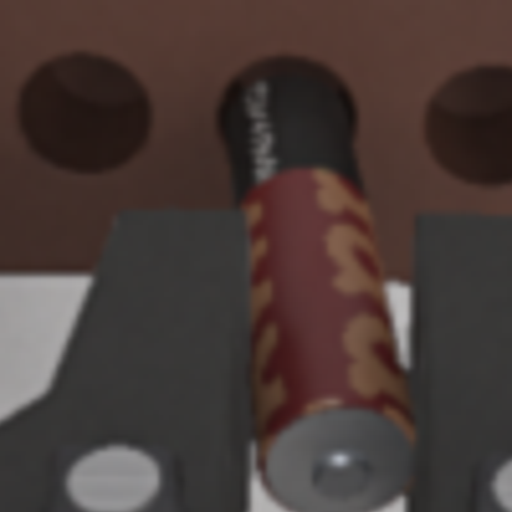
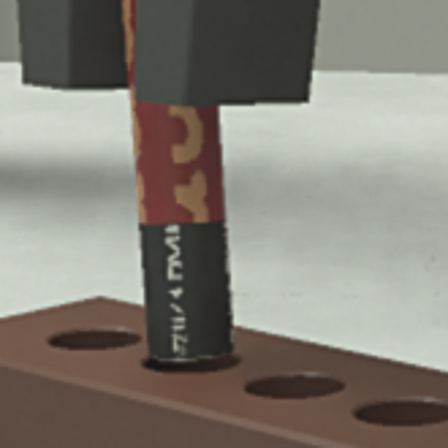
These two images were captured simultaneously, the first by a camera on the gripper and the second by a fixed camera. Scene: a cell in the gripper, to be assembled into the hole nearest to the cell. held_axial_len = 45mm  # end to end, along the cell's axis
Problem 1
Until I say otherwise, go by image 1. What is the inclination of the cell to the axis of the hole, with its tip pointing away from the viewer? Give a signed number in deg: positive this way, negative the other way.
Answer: -4

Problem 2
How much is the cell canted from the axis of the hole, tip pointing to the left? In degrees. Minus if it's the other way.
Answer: 6

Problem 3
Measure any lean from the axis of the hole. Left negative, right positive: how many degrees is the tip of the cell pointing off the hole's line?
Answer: -6°
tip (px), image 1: (286, 125)
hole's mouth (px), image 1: (287, 120)
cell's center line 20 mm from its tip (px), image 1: (307, 253)
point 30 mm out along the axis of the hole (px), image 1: (274, 299)
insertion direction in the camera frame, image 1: [0.05, -0.67, 0.74]
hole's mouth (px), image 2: (191, 360)
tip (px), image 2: (192, 354)
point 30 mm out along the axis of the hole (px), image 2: (178, 113)
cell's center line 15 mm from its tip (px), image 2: (183, 230)
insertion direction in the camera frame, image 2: [-0.01, 0.95, 0.32]
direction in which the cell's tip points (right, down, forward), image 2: [0.03, 0.98, 0.20]
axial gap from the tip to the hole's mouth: 0.0008 m
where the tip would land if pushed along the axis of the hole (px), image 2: (192, 360)
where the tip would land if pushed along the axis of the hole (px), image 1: (287, 121)

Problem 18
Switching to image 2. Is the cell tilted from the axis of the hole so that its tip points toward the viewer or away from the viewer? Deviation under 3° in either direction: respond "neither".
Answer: toward

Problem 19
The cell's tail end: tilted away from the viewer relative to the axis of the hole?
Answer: yes
